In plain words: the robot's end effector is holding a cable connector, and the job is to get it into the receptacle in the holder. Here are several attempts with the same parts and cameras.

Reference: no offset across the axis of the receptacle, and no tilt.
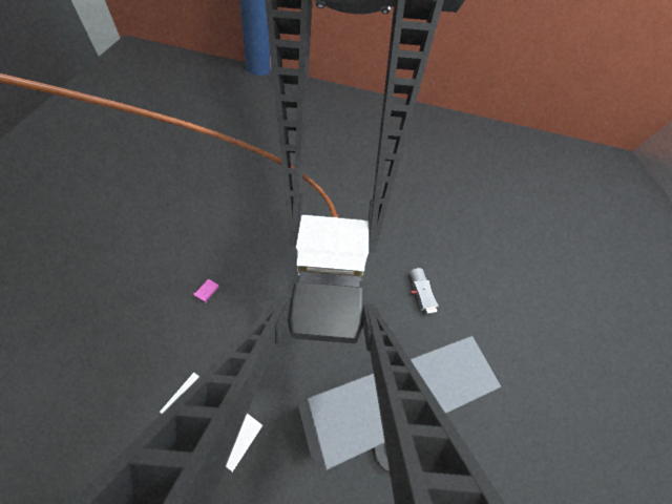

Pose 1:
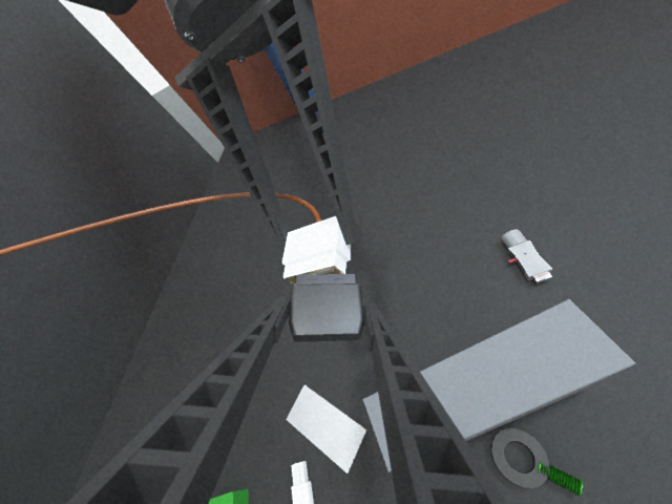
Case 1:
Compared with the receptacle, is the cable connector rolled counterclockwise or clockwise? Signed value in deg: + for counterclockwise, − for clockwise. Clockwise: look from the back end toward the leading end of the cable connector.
-34

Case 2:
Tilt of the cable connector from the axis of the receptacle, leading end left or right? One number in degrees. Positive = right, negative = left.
-6

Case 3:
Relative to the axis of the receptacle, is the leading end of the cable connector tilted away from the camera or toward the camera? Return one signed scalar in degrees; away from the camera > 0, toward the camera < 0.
4

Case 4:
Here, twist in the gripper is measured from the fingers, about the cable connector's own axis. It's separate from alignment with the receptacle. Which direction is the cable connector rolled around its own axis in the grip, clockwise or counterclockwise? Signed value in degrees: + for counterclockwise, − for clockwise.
0

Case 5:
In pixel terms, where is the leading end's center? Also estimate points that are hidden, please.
[325, 277]

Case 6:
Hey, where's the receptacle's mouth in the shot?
[313, 276]

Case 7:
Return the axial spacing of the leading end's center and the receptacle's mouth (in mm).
3.7 mm

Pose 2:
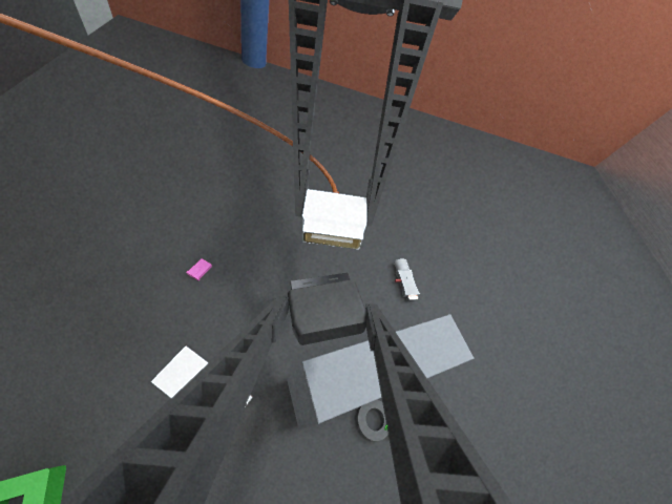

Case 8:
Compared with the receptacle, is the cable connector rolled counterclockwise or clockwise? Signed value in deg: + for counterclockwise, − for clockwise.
4

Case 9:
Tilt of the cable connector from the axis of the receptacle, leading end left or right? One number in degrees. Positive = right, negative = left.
-17

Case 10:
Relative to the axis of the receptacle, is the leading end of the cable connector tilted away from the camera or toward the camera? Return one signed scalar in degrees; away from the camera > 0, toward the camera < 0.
14

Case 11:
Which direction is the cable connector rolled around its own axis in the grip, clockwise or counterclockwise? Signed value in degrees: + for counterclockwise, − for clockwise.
1

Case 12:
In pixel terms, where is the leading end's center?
[319, 280]

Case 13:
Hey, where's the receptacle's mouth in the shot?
[332, 240]

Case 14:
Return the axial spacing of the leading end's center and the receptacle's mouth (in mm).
26.9 mm

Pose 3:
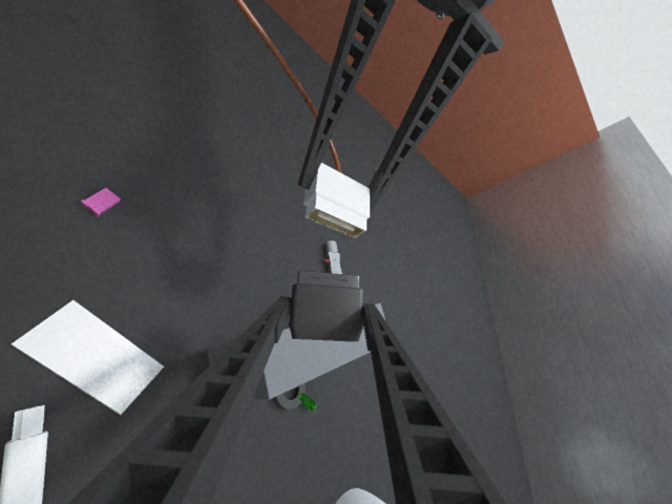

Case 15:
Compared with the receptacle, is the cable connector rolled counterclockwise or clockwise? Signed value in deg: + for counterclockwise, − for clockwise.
23

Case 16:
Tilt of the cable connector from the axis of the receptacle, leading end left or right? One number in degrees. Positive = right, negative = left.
-1

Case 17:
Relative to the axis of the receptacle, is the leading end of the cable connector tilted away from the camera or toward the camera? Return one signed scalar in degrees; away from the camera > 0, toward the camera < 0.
-10

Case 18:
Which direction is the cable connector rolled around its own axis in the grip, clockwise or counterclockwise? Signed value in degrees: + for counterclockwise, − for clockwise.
-9

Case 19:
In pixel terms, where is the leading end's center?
[328, 274]

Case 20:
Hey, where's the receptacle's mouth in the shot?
[336, 224]

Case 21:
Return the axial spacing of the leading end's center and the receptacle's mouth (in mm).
31.6 mm

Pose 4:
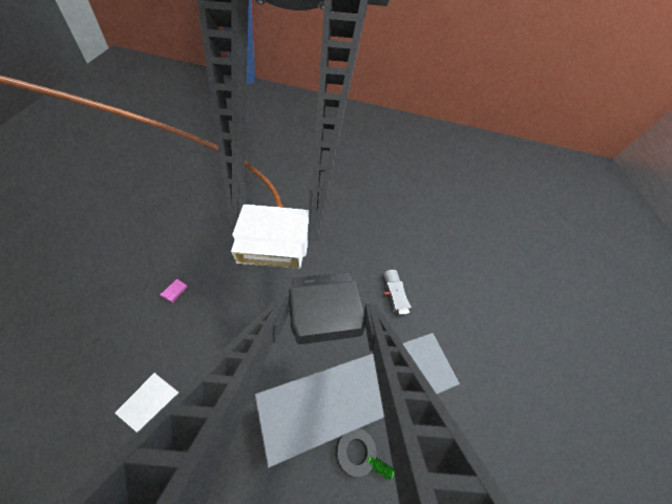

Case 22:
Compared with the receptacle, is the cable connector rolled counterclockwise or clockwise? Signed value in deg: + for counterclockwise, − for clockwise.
0

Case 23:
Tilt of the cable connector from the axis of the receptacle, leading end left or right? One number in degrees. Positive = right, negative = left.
-12

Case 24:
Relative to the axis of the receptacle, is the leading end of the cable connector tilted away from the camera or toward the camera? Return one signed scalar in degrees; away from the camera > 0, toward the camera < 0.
7

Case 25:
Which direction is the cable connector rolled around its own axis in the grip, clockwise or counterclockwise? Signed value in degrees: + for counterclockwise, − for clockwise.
1

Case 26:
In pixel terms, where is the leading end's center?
[321, 278]

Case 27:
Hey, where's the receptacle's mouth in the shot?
[266, 260]

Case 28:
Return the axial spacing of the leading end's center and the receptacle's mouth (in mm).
5.1 mm

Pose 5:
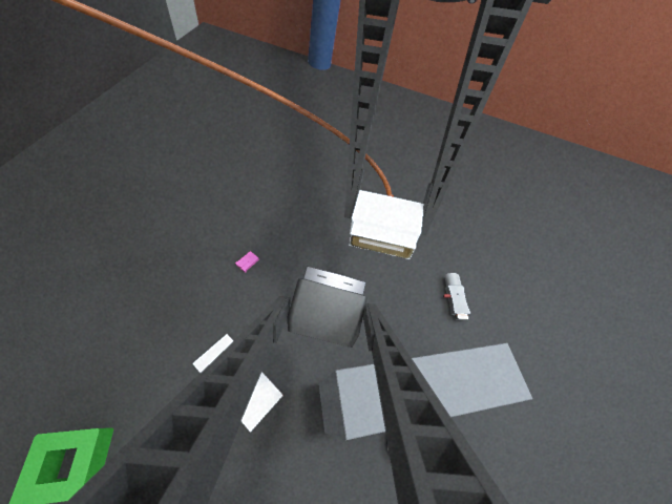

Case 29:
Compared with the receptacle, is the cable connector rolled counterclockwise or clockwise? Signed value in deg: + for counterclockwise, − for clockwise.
-10

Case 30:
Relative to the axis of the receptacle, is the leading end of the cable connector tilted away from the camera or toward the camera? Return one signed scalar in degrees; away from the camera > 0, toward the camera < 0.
-14

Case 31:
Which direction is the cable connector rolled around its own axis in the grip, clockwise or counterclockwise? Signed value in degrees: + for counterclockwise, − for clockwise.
-8

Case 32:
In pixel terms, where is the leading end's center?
[335, 275]

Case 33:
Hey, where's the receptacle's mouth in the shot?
[380, 246]

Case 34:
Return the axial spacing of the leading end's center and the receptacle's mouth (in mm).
22.6 mm

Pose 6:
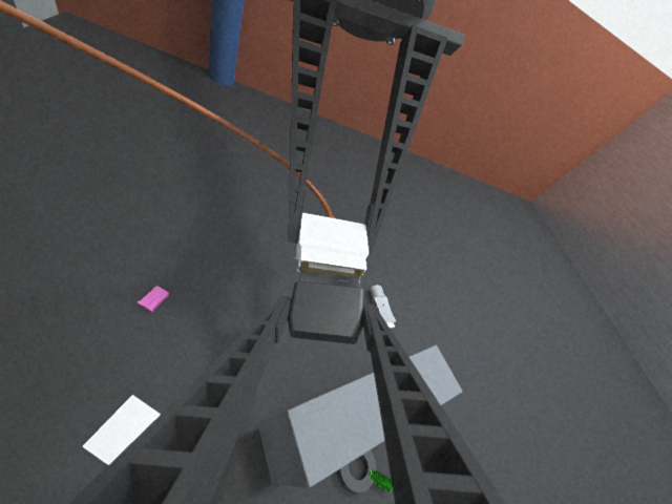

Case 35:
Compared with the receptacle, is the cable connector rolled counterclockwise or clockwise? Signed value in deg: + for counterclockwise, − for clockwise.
12

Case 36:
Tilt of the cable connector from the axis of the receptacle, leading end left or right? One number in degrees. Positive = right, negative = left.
6

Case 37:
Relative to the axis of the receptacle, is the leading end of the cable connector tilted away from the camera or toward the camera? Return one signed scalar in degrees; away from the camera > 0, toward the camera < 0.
-1

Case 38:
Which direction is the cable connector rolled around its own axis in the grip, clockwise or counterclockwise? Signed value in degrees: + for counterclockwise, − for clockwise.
0

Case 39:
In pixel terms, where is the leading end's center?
[330, 277]

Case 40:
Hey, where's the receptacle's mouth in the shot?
[331, 270]

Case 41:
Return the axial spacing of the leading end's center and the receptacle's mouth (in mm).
2.9 mm

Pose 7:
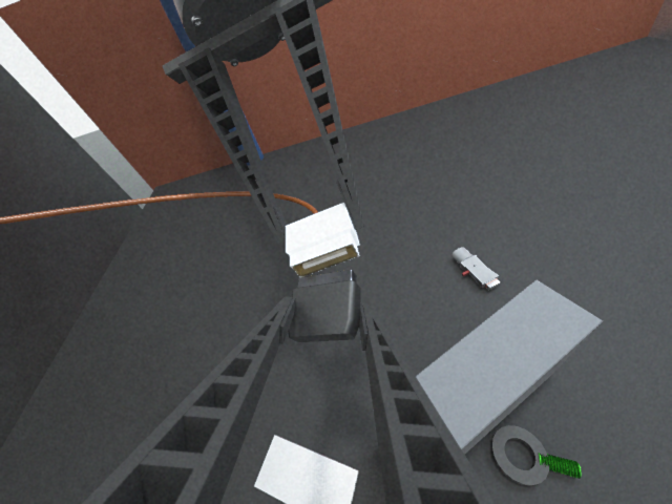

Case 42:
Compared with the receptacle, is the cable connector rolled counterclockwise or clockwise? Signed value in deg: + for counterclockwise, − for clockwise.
4

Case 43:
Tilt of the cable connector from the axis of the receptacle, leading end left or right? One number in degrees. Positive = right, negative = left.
12

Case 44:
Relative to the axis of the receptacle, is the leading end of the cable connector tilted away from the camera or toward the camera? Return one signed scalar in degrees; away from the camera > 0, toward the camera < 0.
-11

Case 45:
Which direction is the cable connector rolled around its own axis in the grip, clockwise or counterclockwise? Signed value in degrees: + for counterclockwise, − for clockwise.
28

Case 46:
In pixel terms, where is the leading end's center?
[327, 276]

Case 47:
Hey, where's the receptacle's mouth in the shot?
[325, 261]

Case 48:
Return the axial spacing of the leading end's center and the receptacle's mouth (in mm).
5.1 mm
